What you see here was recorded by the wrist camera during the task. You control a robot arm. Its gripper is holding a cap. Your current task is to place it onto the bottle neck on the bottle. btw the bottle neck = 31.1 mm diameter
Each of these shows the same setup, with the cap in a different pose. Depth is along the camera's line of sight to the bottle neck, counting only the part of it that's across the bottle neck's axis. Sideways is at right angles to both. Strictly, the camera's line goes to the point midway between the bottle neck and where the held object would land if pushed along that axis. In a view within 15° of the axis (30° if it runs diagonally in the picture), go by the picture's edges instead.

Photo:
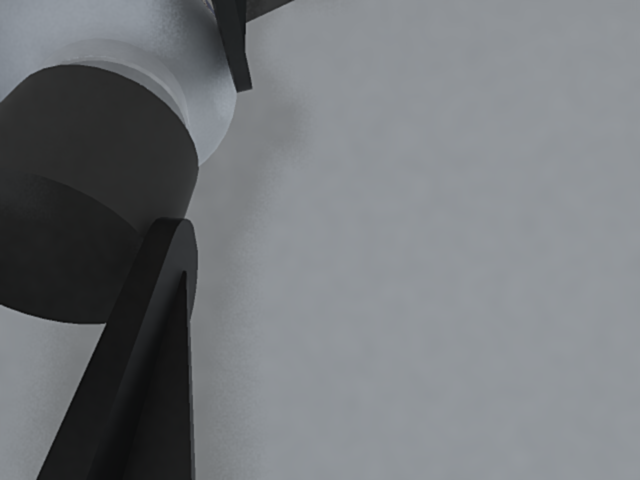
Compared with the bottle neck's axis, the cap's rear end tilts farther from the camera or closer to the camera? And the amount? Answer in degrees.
Farther, 14°
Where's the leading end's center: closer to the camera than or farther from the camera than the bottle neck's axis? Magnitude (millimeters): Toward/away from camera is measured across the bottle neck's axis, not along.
Closer, 0.1 mm
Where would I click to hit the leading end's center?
[107, 150]
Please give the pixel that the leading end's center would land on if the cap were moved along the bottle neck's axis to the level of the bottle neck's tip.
[110, 136]

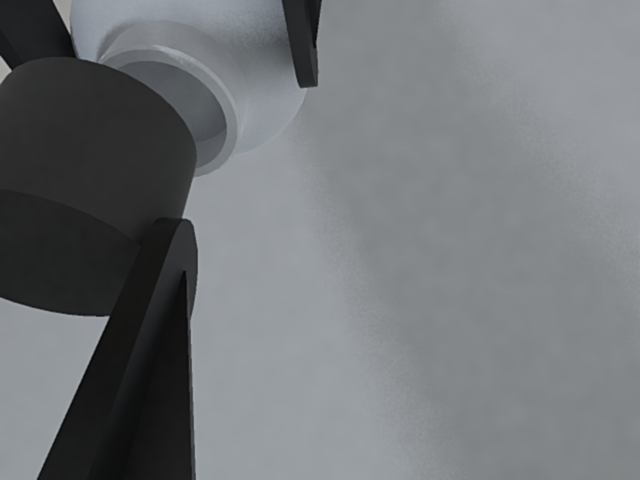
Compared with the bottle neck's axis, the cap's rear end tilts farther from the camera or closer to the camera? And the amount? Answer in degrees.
Farther, 7°
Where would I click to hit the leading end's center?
[102, 140]
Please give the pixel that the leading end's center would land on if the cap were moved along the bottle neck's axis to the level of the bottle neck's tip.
[121, 110]
